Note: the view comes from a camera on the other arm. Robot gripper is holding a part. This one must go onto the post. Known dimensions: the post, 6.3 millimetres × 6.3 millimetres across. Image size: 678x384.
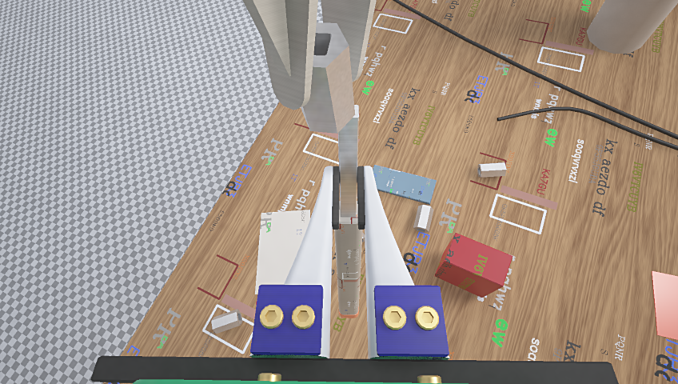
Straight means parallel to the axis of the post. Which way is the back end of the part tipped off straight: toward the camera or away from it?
The back end is tipped toward the camera.
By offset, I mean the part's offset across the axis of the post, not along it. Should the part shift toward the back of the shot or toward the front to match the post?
Toward the back
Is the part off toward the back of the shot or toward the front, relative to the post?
Toward the front
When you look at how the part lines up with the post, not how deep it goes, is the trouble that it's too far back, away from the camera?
No
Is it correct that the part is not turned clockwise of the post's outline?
No
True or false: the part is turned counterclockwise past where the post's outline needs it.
False
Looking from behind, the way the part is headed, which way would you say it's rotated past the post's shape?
Clockwise.
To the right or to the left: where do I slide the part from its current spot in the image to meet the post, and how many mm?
To the right, 5.8 mm
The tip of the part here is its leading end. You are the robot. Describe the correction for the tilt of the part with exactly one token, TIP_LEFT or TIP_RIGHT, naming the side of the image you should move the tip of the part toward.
TIP_LEFT
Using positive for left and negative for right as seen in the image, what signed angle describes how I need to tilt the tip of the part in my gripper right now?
5°
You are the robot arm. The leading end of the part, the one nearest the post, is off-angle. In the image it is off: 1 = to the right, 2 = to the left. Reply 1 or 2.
1
